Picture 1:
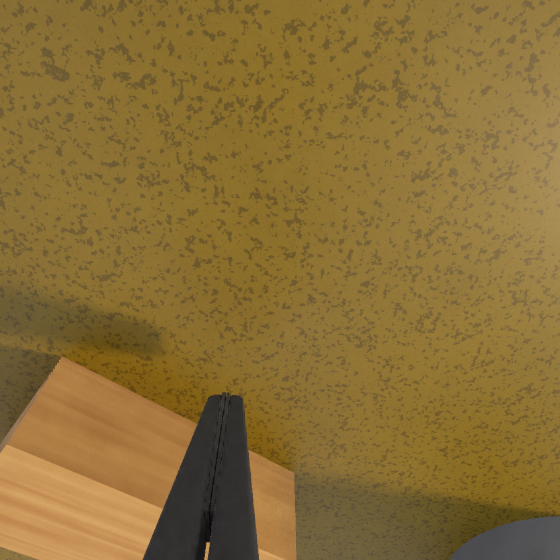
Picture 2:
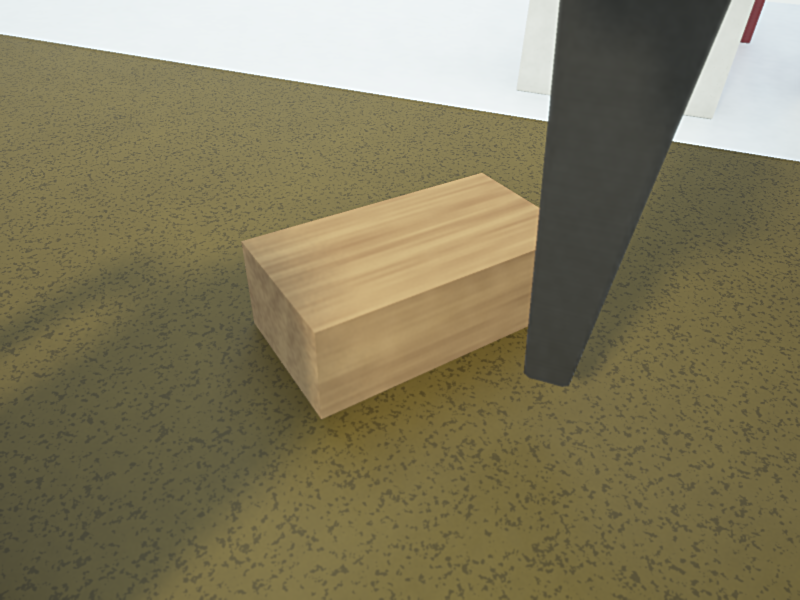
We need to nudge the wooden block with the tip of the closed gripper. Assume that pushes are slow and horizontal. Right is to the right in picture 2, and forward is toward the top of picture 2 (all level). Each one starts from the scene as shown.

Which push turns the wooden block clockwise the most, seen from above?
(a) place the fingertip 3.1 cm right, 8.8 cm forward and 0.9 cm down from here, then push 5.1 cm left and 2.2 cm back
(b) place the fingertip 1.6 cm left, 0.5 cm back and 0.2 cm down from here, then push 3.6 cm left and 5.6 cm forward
(b)

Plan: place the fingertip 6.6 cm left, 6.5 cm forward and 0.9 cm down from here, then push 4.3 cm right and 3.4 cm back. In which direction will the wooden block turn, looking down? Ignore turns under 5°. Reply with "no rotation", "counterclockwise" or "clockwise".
counterclockwise

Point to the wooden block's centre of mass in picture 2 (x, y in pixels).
(412, 279)

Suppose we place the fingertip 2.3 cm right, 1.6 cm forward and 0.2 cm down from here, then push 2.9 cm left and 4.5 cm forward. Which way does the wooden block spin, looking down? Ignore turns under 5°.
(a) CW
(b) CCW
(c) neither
b

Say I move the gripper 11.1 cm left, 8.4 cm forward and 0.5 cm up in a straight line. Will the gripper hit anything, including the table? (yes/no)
yes

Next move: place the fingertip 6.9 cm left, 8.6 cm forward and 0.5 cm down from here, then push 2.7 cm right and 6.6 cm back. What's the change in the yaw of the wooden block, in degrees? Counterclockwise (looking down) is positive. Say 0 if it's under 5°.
47

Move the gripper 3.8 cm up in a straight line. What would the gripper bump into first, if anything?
Nothing

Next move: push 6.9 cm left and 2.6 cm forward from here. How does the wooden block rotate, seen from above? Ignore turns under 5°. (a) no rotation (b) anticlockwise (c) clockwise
c

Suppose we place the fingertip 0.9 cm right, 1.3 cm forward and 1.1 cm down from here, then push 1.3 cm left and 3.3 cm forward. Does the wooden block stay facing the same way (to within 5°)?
No

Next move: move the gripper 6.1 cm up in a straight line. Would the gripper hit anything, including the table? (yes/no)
no
